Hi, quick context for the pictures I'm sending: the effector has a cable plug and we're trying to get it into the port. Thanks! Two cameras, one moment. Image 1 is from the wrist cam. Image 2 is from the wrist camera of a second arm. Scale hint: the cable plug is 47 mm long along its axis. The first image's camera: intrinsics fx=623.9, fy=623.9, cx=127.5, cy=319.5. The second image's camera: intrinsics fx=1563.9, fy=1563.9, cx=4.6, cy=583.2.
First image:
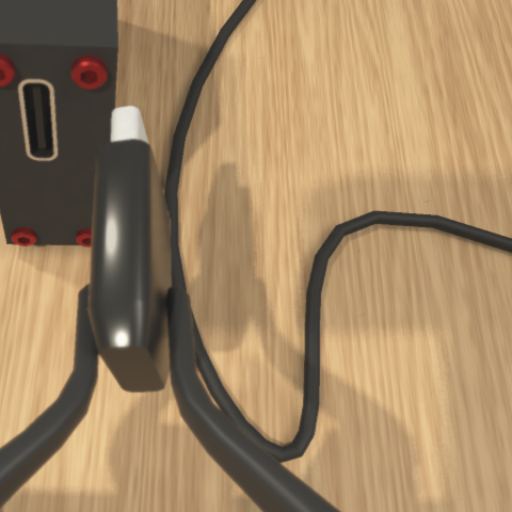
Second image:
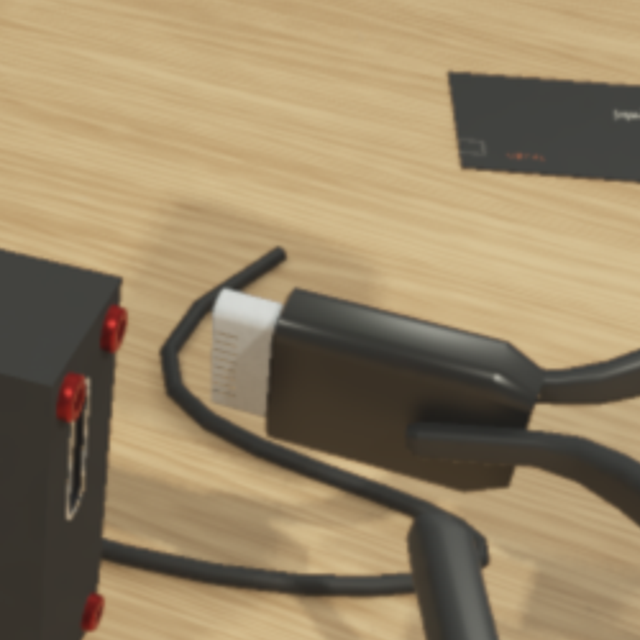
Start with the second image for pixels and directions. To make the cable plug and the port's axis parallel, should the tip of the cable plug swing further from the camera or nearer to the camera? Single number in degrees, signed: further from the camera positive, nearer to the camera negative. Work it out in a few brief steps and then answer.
If it were straight, the cable plug would be seen about 80° from end-on
It's seen about 78° from end-on
Its tail end leans 80 - 78 = 2° nearer to the camera, so its tip points further from the camera
Answer: -2
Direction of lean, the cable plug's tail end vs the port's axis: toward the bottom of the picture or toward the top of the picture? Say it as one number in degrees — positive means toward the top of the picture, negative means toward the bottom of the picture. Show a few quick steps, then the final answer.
Tip at (216, 347)
30 mm back along its center line: (412, 400)
If it were straight, that would be at (413, 396)
The difference has a component of 4.8 px toward the bottom of the picture
At about 6.96 px/mm, that's 4.8 / 6.96 = 0.7 mm
Its tail end leans asin(0.7 / 30) = 1° that way, so its tip points toward the top of the picture
Answer: -1
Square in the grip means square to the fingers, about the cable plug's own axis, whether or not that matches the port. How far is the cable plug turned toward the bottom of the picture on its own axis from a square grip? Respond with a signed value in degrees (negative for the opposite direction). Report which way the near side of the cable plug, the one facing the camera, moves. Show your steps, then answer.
Across its tip, its midline runs from (211, 360) to (222, 335)
Square in the fingers, that would run from (211, 357) to (222, 338)
So it's rolled about 15° toward the bottom of the picture
Answer: 15
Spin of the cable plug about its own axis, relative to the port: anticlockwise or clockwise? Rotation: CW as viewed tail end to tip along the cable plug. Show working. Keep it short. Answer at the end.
Across its tip, its midline runs from (211, 360) to (222, 335)
Matched to the port, that would run from (211, 357) to (222, 338)
So it's rolled about 15° anticlockwise
Answer: anticlockwise
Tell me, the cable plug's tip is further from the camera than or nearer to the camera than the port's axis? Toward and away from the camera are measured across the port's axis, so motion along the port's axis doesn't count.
further
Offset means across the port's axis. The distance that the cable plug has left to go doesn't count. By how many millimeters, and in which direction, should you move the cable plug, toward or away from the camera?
9.8 mm toward the camera
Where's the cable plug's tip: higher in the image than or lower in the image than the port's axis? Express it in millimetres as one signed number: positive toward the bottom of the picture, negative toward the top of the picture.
-20.0
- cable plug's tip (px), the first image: (136, 147)
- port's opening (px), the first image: (39, 123)
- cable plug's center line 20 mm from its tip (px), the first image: (135, 234)
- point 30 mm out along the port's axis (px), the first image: (33, 240)
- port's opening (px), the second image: (77, 450)
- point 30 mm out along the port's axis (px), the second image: (272, 503)
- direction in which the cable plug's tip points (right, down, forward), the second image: [-0.91, -0.30, 0.29]
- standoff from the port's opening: 14.5 mm
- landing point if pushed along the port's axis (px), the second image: (126, 325)
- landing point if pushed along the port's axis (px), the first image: (134, 92)
